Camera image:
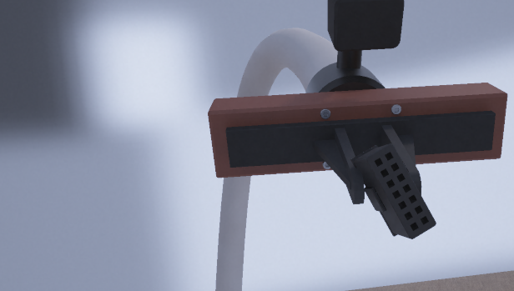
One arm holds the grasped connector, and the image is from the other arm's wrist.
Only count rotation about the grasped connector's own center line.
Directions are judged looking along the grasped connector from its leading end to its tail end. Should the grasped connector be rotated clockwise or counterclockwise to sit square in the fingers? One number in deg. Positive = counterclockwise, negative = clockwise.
-26

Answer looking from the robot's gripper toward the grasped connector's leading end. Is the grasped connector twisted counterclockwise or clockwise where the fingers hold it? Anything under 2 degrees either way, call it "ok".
Clockwise

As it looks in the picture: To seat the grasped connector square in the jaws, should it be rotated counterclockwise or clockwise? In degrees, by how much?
26 degrees clockwise

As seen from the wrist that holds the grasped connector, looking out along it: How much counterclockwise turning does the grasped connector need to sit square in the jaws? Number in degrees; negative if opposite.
26
